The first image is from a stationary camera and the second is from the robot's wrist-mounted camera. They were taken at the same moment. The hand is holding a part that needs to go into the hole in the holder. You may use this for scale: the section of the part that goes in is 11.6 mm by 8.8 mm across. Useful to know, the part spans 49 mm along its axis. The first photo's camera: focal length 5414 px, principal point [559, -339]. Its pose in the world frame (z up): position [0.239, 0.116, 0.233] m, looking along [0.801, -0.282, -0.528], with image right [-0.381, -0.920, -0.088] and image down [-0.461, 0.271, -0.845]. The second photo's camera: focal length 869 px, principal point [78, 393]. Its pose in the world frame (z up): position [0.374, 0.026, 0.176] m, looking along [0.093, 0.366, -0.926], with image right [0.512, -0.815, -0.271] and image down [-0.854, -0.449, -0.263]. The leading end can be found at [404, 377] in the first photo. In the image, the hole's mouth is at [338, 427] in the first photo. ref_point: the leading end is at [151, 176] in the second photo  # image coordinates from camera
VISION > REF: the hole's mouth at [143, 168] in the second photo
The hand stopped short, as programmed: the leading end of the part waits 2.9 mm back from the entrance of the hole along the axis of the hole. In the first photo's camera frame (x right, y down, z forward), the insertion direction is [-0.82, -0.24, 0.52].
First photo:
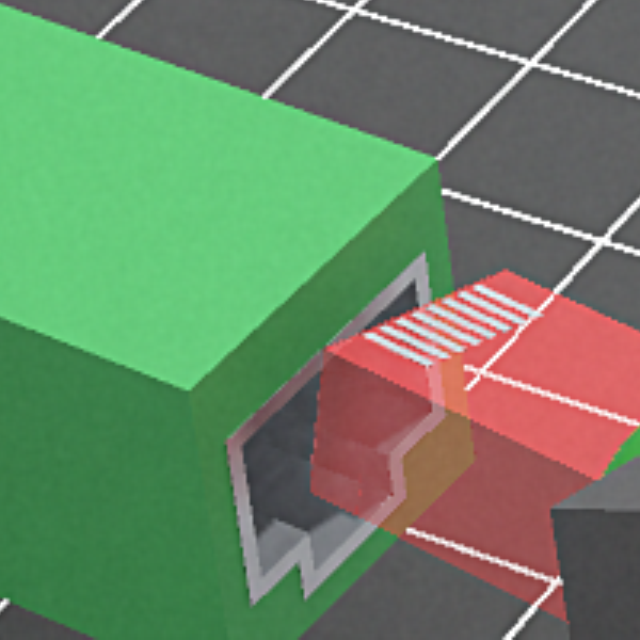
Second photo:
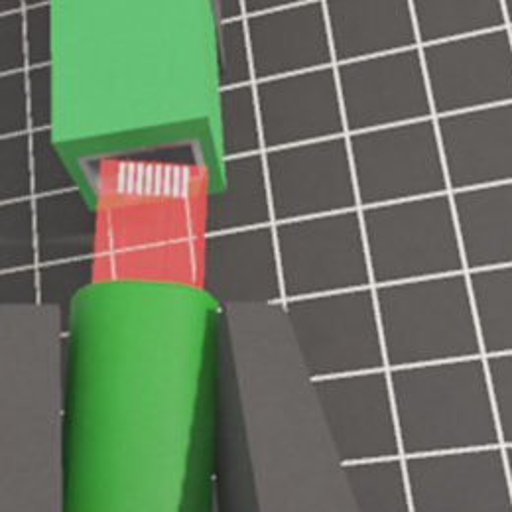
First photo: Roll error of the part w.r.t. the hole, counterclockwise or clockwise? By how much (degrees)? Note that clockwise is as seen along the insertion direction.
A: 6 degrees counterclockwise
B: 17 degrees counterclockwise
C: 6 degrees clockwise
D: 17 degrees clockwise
D
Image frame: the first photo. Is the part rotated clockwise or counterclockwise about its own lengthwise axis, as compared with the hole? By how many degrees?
Clockwise, 17 degrees
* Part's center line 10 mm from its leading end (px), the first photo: [589, 466]
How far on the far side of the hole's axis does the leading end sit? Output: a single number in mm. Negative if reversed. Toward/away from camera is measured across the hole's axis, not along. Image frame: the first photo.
-1.2
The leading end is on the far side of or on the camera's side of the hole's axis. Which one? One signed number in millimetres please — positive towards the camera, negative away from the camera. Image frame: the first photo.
1.2
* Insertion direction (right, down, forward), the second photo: [-0.02, -0.96, 0.28]
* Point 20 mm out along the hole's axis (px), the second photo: [150, 327]
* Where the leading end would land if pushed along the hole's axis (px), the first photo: [349, 356]
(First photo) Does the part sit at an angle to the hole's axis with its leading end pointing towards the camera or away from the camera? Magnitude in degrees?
Away, 3 degrees
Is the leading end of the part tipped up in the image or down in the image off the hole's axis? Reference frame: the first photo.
Up
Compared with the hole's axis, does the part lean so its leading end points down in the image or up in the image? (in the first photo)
Up
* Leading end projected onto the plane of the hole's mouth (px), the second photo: [150, 153]
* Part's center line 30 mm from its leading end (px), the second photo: [138, 434]
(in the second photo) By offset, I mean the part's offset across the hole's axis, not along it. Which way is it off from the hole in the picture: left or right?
Right
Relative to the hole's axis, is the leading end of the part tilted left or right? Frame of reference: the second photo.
Right
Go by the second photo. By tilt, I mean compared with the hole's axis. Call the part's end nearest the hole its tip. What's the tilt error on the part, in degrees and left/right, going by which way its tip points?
5° right
